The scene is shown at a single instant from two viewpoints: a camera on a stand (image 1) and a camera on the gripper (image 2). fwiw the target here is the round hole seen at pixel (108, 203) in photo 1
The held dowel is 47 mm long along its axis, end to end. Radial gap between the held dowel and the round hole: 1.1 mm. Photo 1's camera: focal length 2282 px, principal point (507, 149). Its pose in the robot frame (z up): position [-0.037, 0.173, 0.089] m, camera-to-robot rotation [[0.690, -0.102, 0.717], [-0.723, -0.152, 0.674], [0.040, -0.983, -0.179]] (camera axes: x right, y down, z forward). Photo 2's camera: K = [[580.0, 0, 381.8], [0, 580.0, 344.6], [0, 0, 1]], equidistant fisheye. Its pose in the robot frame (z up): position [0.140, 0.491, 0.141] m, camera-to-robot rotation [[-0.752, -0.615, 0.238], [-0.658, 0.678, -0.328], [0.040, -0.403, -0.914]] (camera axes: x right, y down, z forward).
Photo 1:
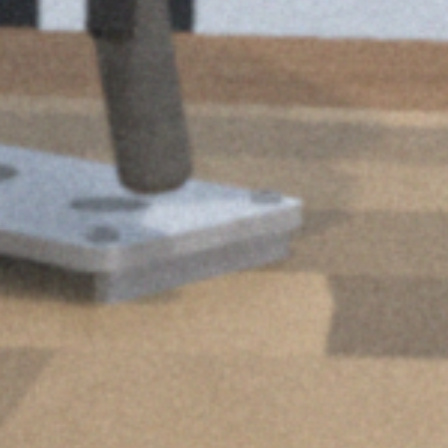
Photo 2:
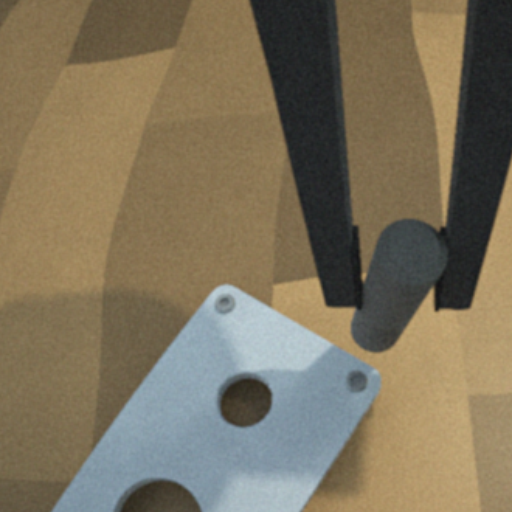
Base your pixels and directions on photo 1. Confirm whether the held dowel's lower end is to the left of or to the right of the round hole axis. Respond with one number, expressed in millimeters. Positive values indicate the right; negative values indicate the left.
8

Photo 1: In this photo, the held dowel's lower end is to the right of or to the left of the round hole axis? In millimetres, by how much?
8 mm right

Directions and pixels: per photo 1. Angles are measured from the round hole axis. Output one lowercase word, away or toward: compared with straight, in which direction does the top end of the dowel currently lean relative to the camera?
toward

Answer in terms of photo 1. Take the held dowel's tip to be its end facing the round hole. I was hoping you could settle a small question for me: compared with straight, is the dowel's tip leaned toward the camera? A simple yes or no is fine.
No

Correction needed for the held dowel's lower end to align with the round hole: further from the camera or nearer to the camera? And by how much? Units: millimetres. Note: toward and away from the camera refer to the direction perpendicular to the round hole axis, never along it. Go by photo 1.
33 mm further

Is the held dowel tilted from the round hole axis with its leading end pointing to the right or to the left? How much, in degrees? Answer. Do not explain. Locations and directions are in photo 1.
10° right

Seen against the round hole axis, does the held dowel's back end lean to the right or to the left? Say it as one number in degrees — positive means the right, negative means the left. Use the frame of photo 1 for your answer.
-10
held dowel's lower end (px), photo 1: (158, 187)
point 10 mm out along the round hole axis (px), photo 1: (108, 144)
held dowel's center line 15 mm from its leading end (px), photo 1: (142, 93)
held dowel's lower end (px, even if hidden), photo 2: (374, 330)
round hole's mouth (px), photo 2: (244, 399)
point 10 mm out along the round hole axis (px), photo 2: (236, 385)
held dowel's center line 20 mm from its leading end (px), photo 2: (387, 302)
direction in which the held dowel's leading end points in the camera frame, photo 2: [-0.14, 0.25, 0.96]
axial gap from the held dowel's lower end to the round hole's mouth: 9 mm
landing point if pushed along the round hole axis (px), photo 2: (373, 346)
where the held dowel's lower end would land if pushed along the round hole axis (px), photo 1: (157, 248)
